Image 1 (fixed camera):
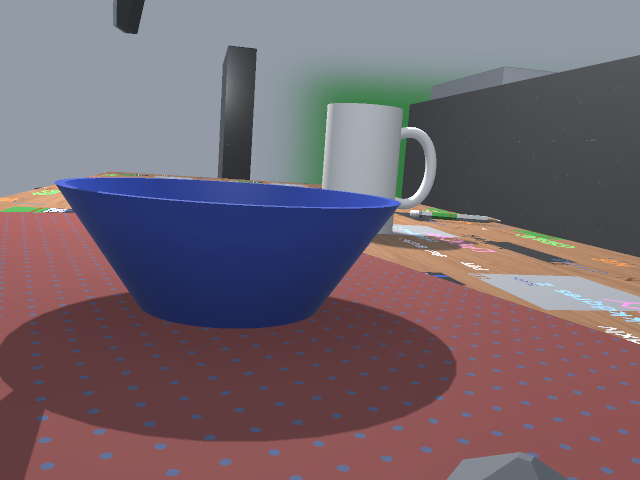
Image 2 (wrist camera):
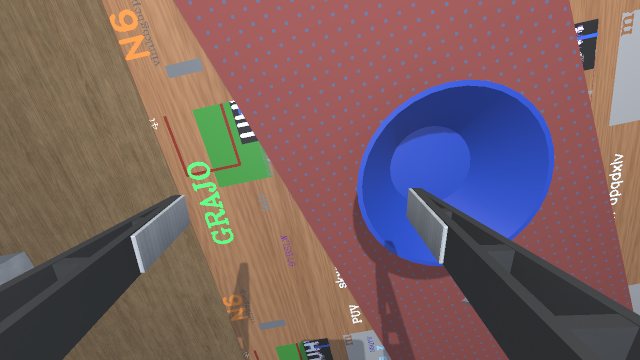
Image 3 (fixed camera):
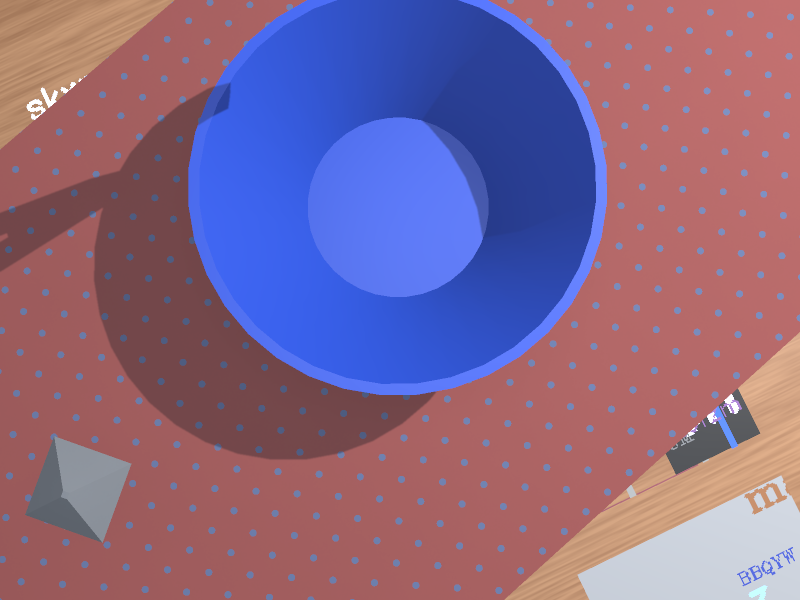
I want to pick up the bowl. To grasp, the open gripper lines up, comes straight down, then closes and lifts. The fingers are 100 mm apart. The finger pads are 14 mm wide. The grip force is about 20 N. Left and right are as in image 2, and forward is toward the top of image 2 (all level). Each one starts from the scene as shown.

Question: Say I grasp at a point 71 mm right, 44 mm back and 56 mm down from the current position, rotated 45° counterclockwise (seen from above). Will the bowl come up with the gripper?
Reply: No.

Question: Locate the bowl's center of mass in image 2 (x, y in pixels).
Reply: [438, 172]

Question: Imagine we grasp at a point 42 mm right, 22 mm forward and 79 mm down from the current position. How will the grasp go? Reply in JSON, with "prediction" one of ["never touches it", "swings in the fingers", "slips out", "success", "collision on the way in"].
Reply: {"prediction": "swings in the fingers"}

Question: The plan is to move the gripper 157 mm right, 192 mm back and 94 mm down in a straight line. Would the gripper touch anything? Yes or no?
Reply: No
